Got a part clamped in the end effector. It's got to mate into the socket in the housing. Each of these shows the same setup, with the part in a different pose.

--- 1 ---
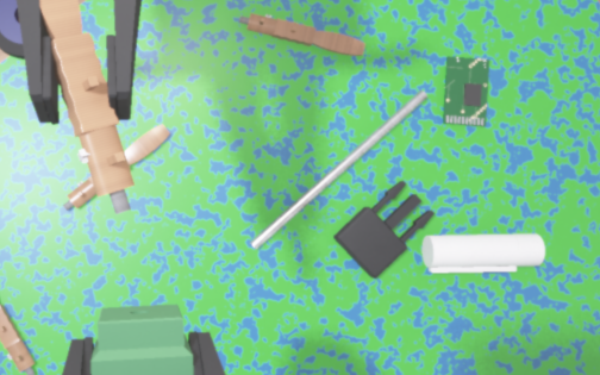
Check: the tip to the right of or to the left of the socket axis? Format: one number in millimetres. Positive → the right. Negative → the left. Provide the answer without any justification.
-2.7

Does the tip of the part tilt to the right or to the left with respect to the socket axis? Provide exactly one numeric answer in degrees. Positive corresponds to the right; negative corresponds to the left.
15

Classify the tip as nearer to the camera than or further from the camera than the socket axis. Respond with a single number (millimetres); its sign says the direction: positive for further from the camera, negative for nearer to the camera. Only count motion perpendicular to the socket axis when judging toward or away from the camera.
2.6

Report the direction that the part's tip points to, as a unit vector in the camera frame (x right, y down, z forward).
[0.30, 0.95, 0.02]

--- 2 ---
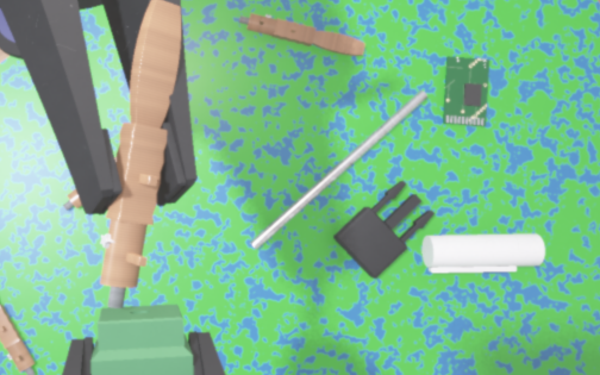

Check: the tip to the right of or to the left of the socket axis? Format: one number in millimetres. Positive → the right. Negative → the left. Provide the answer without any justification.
-5.3

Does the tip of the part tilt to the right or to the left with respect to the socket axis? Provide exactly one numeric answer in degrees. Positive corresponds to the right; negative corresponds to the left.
-12

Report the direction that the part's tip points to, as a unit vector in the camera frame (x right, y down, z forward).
[-0.17, 0.99, 0.01]

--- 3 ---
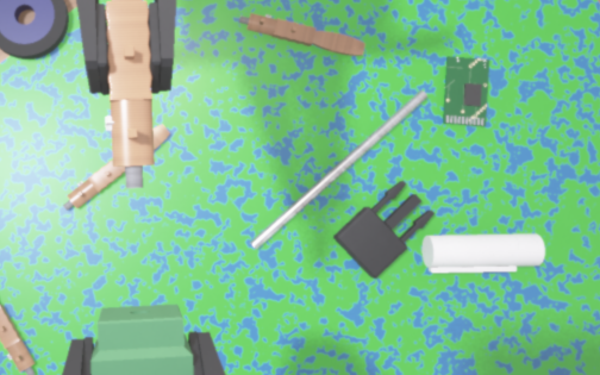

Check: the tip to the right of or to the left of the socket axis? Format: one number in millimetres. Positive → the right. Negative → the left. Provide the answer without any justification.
0.0

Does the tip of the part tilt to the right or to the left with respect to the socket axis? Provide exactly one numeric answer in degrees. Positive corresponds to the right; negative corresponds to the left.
0

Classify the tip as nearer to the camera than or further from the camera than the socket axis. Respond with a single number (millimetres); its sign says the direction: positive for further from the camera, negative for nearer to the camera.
0.0

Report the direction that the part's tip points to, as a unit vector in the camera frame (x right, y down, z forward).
[0.04, 1.00, 0.02]

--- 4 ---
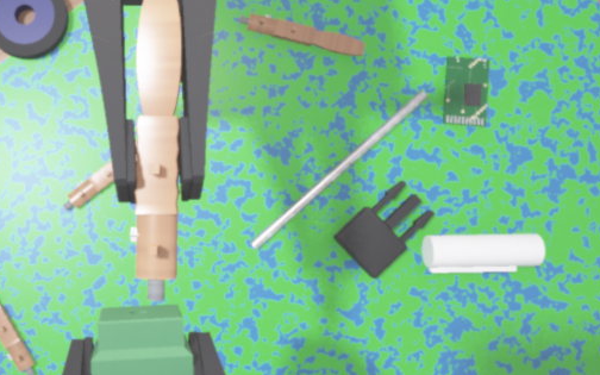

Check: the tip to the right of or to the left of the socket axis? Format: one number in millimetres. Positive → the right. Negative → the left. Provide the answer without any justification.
3.5

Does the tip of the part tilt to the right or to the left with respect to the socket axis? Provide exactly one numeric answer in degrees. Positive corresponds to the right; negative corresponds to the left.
-3

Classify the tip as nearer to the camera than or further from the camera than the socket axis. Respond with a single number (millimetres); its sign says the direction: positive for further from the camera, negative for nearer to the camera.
0.1

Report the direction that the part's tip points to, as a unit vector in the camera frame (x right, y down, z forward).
[-0.02, 1.00, 0.01]

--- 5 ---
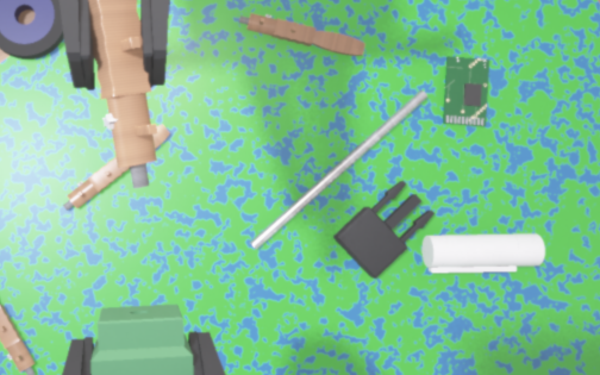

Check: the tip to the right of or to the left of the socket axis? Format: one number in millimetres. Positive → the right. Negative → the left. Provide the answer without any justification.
1.4

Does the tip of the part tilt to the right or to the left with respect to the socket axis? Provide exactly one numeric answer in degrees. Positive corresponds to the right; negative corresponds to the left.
7

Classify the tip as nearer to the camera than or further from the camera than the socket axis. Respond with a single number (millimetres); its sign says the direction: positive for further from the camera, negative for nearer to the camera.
-7.7

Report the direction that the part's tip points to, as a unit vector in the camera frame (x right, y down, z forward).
[0.16, 0.98, 0.11]

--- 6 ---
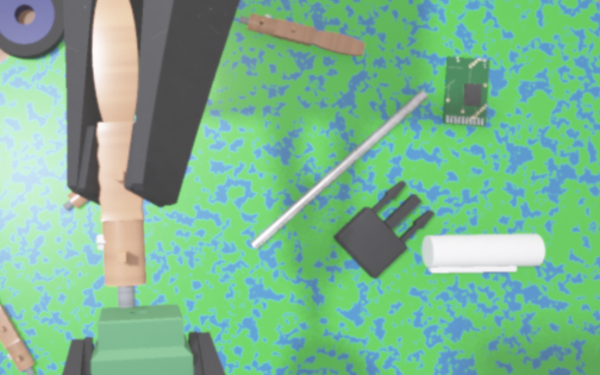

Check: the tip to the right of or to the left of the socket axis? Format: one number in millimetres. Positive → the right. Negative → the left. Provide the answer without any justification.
-2.8

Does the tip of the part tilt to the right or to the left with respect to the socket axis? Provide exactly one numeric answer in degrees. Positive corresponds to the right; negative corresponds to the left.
0

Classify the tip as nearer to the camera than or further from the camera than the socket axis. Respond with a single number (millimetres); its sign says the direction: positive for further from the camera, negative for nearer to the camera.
-0.4

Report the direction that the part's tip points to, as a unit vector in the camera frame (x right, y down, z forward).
[0.04, 1.00, 0.02]

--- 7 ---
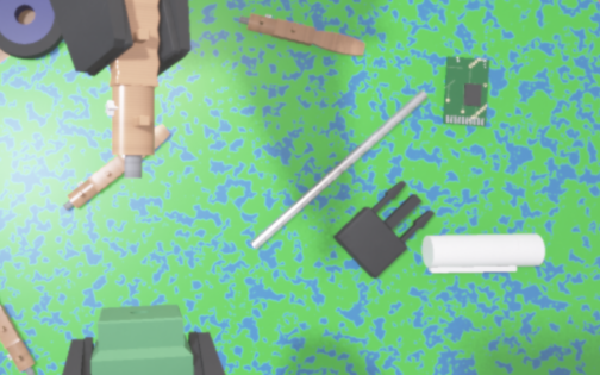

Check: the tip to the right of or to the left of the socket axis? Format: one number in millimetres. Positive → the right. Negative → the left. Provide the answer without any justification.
-0.3

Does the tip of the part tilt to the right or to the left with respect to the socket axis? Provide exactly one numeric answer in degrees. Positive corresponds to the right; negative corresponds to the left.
-3

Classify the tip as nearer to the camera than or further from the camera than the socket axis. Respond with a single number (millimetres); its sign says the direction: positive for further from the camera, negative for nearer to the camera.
-6.8

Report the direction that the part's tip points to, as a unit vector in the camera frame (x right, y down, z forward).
[-0.01, 1.00, 0.04]

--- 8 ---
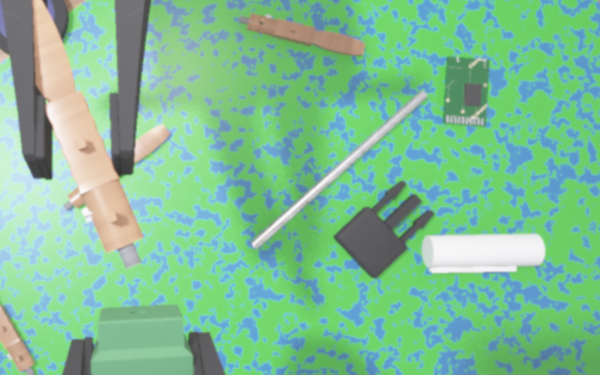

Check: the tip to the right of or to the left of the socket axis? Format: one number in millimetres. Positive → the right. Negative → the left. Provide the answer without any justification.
-0.9

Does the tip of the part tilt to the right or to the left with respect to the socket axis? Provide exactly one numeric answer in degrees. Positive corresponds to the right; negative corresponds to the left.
21

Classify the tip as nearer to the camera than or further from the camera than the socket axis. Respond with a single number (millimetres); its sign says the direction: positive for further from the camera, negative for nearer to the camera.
1.4

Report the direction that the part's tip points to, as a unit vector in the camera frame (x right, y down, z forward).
[0.39, 0.92, -0.02]
